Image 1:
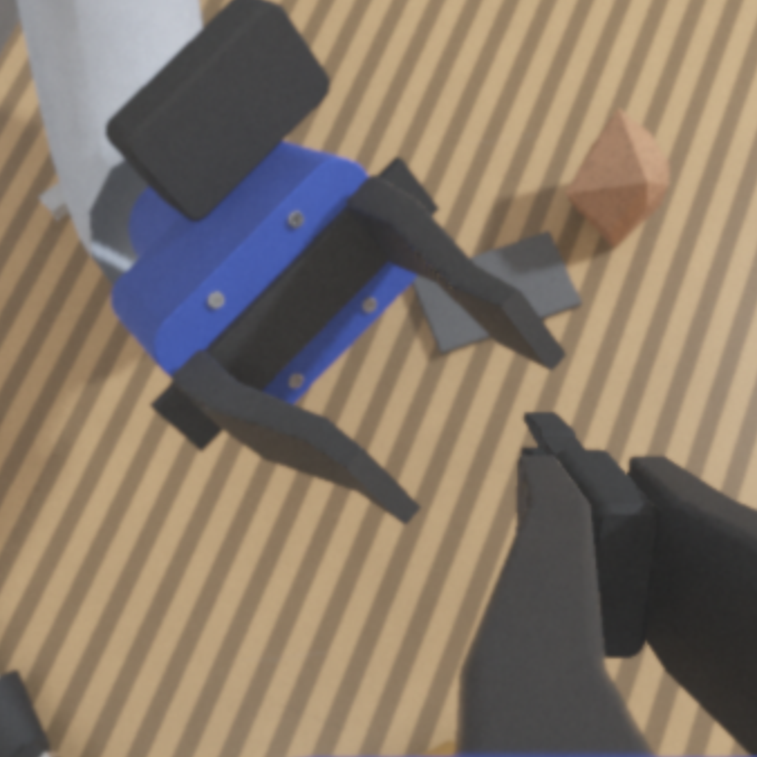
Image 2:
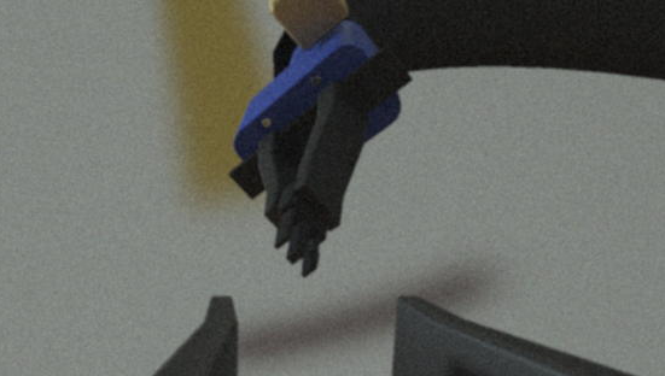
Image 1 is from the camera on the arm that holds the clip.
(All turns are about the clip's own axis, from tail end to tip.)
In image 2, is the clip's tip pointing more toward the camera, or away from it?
toward
